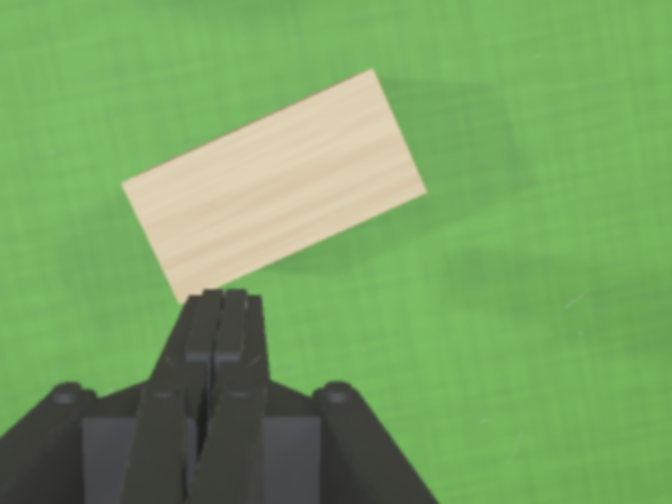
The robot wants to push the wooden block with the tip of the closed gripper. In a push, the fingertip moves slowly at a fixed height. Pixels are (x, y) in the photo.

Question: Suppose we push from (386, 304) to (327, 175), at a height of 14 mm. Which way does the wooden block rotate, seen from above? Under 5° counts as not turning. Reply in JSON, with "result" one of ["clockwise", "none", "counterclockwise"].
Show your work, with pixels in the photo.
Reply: In the photo, it goes mostly up.
The center of mass is at (274, 178).
The push's line passes right of the center of mass.
Pushing up, right of the center of mass, turns it counterclockwise.
Answer: {"result": "counterclockwise"}
